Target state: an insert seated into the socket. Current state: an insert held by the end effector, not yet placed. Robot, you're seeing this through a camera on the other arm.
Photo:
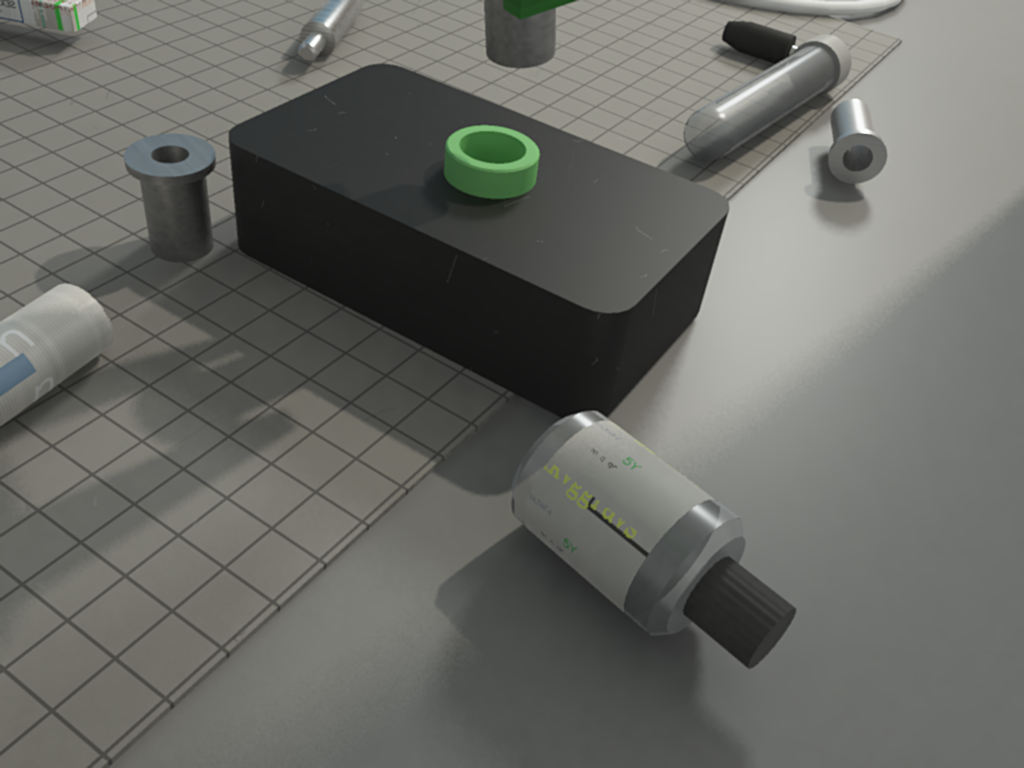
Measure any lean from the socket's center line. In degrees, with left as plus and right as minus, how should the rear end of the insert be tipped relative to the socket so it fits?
-7.1°
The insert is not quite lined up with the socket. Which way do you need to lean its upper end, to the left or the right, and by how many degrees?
To the right, 7.1°
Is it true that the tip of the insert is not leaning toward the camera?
Yes
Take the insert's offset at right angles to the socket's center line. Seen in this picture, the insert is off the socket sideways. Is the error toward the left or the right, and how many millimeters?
Toward the right, 3 mm
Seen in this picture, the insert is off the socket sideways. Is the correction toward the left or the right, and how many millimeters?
Toward the left, 3 mm
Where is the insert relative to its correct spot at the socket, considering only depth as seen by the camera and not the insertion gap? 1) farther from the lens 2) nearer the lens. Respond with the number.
1
